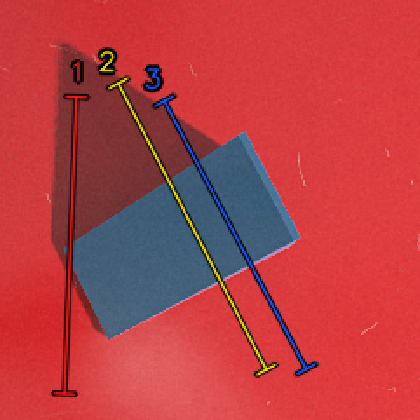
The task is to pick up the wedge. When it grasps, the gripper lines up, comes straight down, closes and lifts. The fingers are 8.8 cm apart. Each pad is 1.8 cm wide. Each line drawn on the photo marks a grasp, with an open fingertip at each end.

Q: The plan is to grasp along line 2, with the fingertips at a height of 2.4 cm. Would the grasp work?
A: Yes
